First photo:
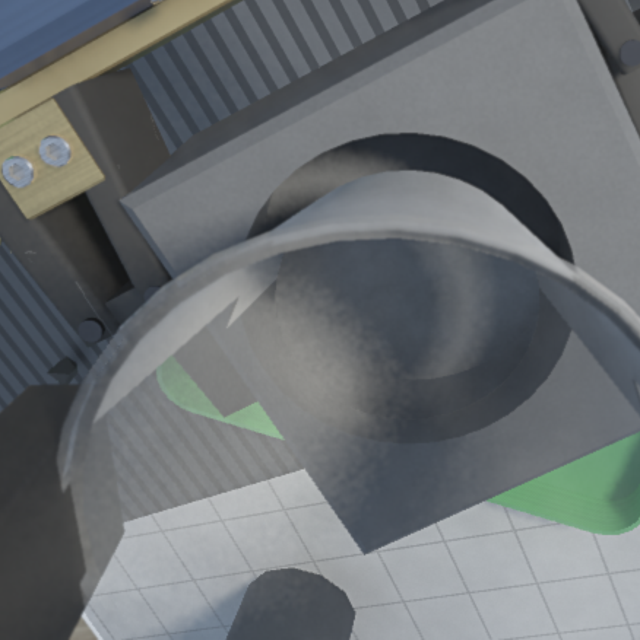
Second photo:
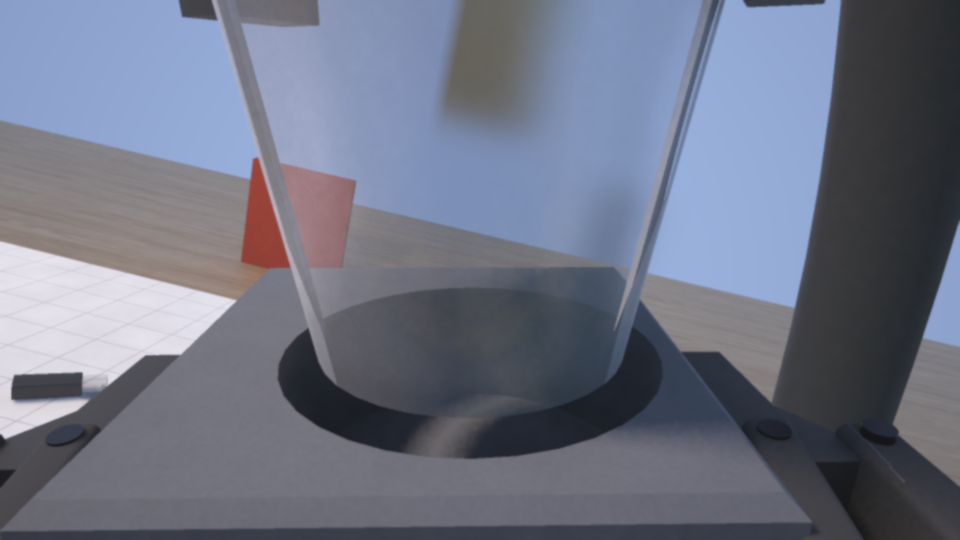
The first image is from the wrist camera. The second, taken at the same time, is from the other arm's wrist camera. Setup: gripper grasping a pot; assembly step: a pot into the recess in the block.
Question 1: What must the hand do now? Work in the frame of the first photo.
It's lined up and straight, so push it straight in.
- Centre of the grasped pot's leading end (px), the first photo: [408, 302]
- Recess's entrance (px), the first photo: [408, 298]
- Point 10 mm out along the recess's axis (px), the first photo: [406, 321]
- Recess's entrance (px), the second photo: [471, 348]
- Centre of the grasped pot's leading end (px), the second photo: [471, 338]
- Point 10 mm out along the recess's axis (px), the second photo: [470, 293]
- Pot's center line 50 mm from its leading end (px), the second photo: [470, 24]
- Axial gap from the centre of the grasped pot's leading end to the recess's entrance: 1.8 mm
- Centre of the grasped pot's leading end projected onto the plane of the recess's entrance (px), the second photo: [471, 348]
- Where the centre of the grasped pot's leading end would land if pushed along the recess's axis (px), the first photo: [408, 298]
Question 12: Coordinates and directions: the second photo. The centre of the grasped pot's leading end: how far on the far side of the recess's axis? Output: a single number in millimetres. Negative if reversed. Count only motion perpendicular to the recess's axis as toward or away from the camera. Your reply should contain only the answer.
0.0
